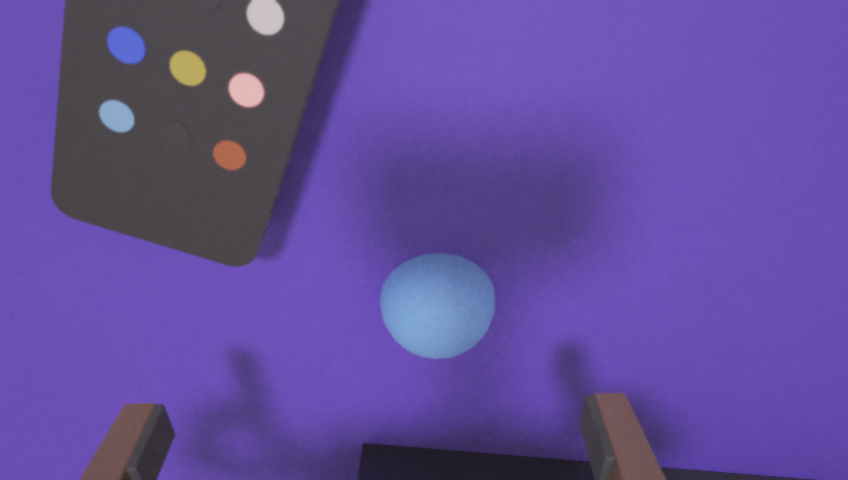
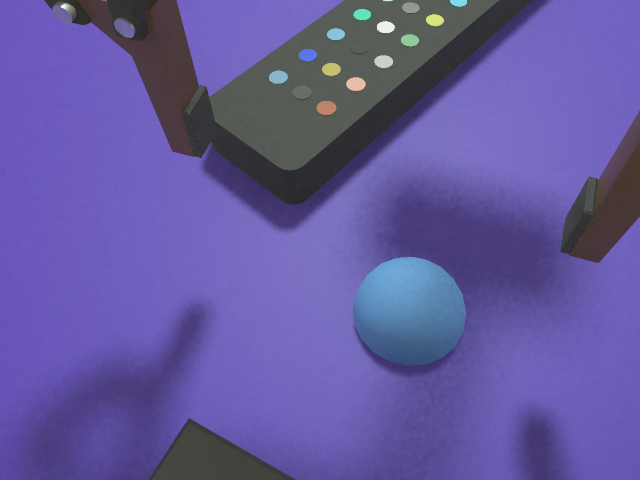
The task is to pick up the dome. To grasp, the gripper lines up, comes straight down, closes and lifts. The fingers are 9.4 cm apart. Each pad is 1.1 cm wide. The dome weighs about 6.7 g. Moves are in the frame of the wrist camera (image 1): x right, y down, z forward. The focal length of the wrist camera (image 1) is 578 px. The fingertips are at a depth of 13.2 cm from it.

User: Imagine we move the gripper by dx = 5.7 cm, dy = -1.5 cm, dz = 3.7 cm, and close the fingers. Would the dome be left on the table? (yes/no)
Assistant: yes

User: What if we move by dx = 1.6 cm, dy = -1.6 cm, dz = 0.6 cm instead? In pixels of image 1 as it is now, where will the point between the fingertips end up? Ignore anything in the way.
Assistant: (444, 340)

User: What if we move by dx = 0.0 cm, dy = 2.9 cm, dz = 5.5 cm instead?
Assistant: (390, 453)

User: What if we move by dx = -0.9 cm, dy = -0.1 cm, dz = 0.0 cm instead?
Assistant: (336, 408)

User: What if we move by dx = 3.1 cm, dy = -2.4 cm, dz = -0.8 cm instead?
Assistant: (519, 315)

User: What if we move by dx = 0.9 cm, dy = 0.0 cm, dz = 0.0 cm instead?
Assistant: (418, 413)
